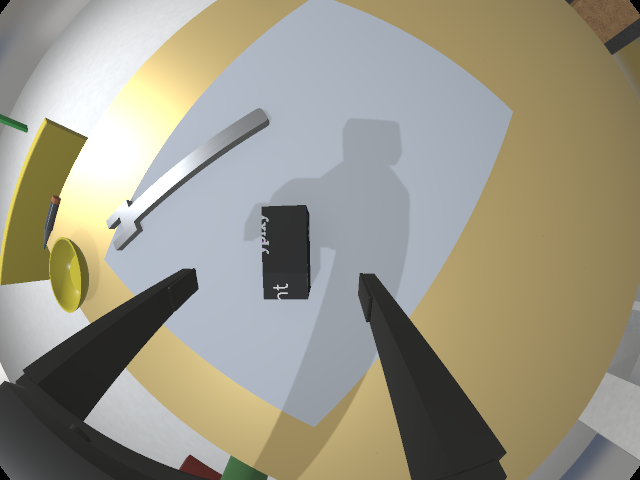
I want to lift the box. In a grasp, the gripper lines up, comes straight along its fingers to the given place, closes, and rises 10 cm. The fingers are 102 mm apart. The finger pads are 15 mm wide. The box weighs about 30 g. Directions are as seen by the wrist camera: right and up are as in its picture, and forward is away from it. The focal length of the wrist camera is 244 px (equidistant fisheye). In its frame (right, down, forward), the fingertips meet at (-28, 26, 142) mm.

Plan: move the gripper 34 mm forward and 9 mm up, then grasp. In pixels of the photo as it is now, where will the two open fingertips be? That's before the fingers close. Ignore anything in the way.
(217, 261) and (351, 264)

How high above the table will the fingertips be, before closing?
54 mm

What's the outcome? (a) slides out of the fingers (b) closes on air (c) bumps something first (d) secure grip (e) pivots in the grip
b

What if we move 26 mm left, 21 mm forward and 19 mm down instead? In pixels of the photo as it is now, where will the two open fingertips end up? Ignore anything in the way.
(183, 297) and (315, 305)

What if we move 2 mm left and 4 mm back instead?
(192, 279) and (356, 285)

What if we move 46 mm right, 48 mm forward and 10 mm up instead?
(278, 258) and (404, 259)

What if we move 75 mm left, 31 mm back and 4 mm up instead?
(90, 271) and (214, 285)

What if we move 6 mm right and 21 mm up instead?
(204, 246) and (368, 248)

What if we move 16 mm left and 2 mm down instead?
(178, 280) and (332, 287)

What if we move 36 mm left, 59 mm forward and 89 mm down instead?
(202, 355) and (305, 366)

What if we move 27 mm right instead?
(234, 280) and (401, 282)
